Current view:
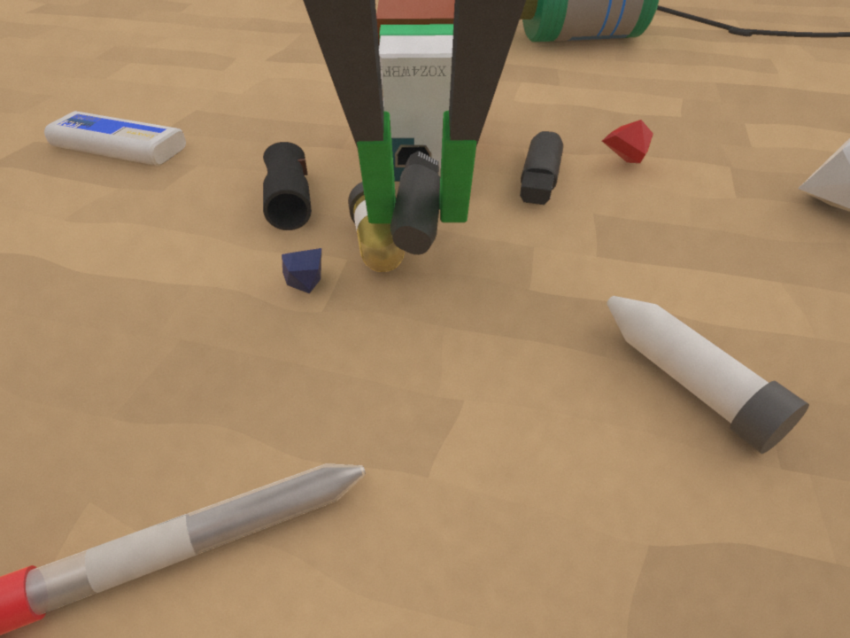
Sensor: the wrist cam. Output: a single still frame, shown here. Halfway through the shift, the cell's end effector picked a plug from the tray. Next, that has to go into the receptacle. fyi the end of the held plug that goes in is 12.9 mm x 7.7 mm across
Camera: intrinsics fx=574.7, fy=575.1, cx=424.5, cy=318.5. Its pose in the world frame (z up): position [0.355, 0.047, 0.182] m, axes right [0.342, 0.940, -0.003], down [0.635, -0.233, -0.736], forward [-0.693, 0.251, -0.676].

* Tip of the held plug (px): [424, 163]
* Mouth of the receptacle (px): [413, 155]
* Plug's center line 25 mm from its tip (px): [419, 195]
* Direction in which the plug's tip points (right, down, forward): [0.07, -0.67, 0.73]
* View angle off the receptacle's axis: 27 degrees
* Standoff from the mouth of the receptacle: 6.6 mm
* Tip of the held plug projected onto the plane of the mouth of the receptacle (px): [423, 155]
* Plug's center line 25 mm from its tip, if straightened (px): [425, 195]

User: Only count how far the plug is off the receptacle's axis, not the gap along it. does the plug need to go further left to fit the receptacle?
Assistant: yes

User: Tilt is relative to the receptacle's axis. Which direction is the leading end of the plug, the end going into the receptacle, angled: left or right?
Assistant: right

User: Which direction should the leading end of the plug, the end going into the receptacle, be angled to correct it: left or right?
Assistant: left

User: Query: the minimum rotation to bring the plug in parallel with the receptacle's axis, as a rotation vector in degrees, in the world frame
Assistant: [0, 0, 5]

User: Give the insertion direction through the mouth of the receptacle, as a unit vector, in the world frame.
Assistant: [-0.94, 0.33, 0.00]

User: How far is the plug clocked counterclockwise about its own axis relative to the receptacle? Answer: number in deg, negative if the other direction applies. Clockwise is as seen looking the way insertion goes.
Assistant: -27

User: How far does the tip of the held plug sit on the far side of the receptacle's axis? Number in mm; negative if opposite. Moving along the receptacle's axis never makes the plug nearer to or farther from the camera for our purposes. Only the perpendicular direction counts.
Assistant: 0.0
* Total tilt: 5 degrees
